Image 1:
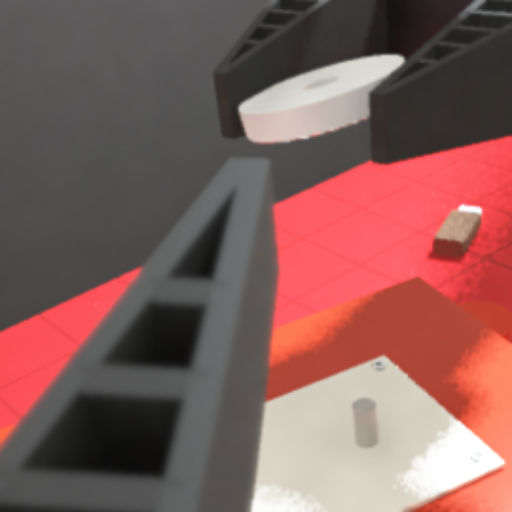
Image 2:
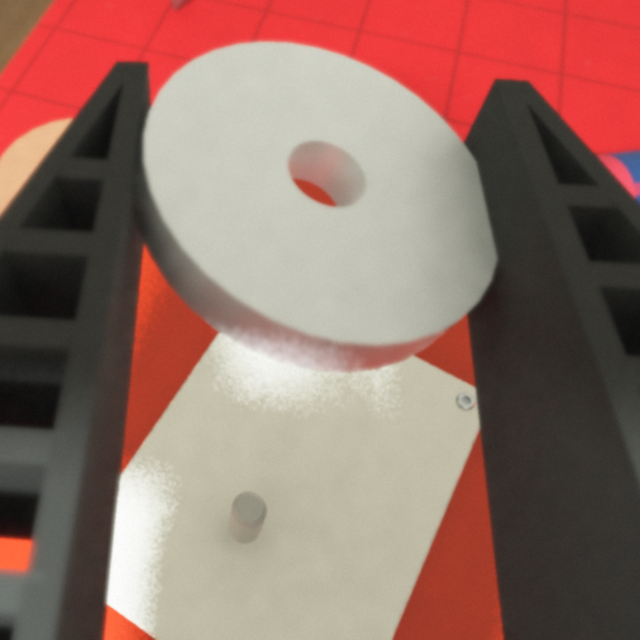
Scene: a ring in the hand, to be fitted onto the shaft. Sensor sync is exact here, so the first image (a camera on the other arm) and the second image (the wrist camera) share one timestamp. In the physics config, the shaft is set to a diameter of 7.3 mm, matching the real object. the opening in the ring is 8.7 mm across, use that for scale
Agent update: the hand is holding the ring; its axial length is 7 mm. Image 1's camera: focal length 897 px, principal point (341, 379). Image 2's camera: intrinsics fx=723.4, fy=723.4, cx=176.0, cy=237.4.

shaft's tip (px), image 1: (364, 403)
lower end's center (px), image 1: (328, 112)
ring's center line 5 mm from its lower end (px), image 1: (322, 90)
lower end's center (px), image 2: (303, 209)
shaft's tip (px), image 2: (249, 508)
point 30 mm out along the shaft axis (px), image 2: (263, 459)
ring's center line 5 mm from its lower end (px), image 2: (321, 182)
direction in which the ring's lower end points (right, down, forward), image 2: [-0.24, 0.54, 0.81]
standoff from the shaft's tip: 90.7 mm
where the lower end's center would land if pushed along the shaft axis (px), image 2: (243, 471)
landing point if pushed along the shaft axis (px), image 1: (355, 418)
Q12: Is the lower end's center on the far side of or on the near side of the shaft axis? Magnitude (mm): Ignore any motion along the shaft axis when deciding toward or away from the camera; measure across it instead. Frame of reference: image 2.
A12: far side, 6.9 mm
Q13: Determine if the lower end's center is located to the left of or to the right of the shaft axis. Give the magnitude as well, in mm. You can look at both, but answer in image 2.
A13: left, 3.1 mm
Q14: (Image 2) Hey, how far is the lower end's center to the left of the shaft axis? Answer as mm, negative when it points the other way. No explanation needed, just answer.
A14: 3.1
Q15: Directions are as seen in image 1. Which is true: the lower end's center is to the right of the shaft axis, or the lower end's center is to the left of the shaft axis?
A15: left
